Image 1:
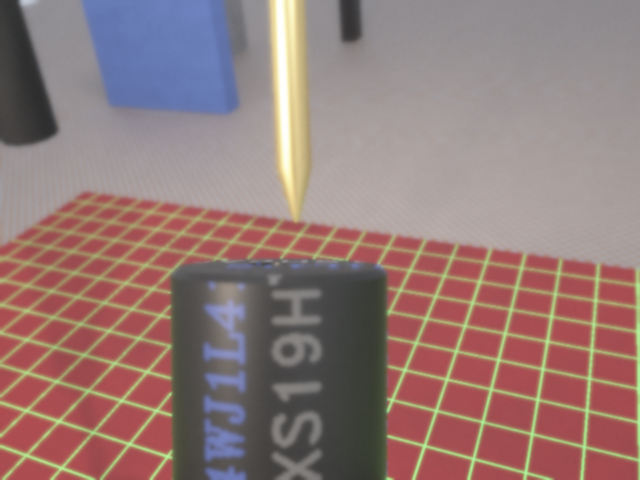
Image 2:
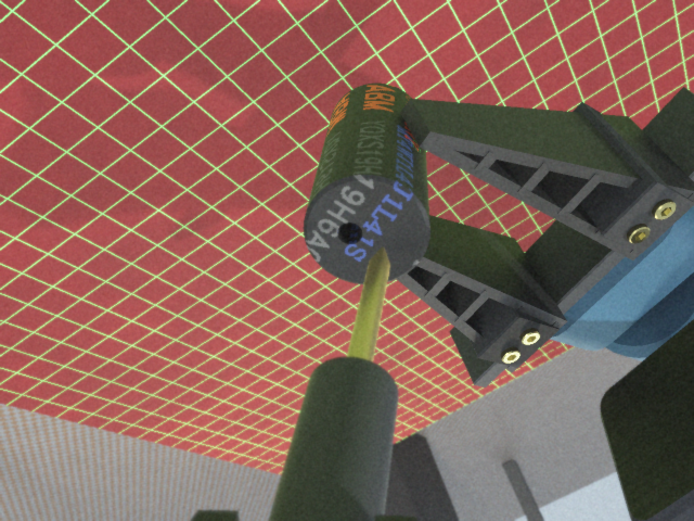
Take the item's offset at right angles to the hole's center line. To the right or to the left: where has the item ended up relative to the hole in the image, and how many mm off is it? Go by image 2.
To the right, 6.3 mm
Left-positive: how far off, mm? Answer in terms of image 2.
-6.3 mm
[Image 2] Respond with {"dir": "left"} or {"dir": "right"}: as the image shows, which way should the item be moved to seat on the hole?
{"dir": "left"}
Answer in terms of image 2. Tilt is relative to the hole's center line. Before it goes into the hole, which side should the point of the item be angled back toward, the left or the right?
It should be angled back toward the left.
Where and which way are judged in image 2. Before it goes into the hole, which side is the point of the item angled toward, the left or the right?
It's angled toward the right.
